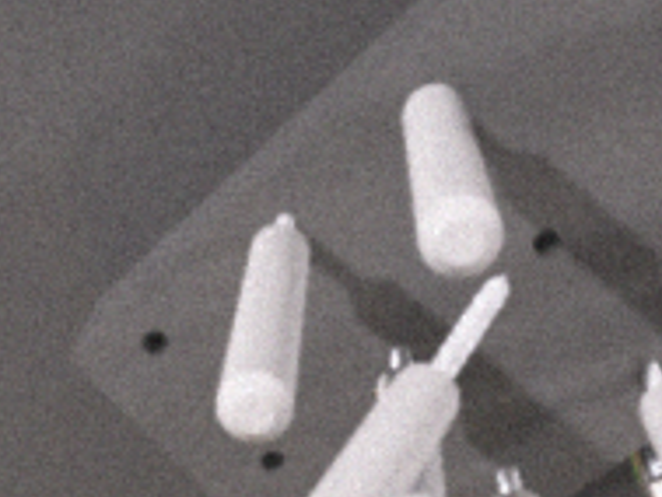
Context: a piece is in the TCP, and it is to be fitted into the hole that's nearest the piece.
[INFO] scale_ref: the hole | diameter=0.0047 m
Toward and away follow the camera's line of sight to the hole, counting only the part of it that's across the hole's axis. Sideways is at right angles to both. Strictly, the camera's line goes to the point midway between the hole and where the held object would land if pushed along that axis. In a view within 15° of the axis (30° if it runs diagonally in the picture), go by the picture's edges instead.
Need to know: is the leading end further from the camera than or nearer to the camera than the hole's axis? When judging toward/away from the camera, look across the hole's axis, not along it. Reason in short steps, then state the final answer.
Leading end at (505, 276), hole at (546, 243)
Gap along the axis ≈ 20.6 mm
Pushed straight in, it lands at (493, 235)
Its miss has a component of 27.8 px nearer to the camera
Scale that way ≈ 5.84 px/mm
Offset = 27.8 / 5.84 = 4.8 mm
Final answer: Nearer

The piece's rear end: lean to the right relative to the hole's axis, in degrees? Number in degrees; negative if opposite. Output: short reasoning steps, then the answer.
Leading end at (505, 276)
50 mm back along its center line: (400, 434)
If it were straight, that would be at (545, 415)
The difference has a component of 144.5 px to the left
At about 8.37 px/mm, that's 144.5 / 8.37 = 17.3 mm
Its rear end leans asin(17.3 / 50) = 20° that way, so its leading end points to the right
Final answer: -20

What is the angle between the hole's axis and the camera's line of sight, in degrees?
19°

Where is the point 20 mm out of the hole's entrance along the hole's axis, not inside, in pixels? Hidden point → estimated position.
(563, 284)
